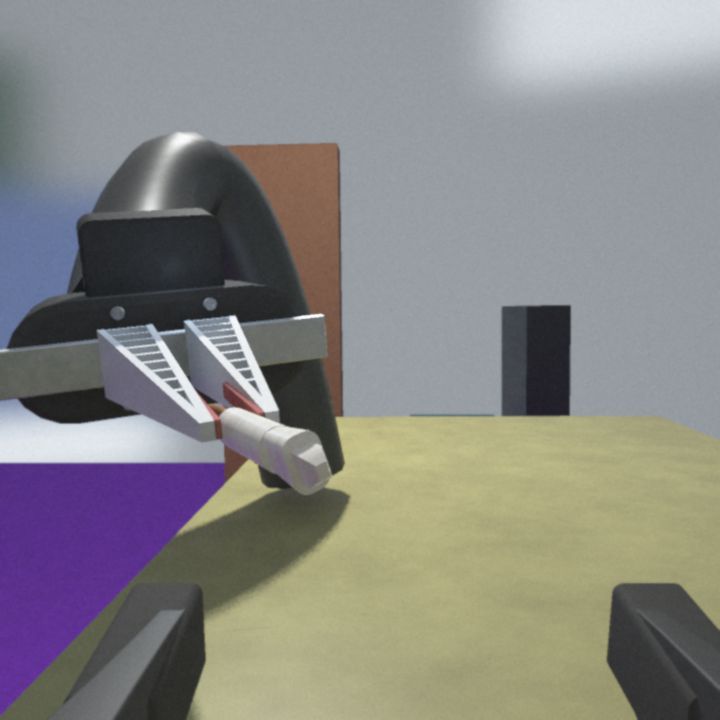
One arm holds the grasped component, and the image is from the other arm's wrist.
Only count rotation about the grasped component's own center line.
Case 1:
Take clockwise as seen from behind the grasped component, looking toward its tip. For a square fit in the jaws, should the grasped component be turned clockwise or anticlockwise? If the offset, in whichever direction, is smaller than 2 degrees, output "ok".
Anticlockwise
